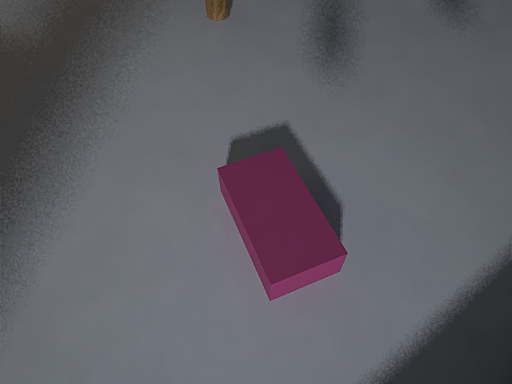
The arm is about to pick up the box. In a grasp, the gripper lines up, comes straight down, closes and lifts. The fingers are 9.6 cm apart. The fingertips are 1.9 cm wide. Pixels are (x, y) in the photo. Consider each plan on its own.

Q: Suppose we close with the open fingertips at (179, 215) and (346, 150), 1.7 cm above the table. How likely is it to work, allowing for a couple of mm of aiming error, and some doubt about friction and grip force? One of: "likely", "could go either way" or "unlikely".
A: could go either way

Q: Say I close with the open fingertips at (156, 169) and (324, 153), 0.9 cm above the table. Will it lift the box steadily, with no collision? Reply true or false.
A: false

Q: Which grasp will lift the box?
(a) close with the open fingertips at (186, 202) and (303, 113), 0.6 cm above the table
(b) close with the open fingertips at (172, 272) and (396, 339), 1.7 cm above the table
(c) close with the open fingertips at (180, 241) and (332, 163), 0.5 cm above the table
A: (c)

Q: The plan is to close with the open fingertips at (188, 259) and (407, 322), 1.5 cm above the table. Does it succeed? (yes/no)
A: no

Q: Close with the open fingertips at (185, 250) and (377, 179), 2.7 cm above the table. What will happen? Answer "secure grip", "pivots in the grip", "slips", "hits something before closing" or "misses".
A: misses
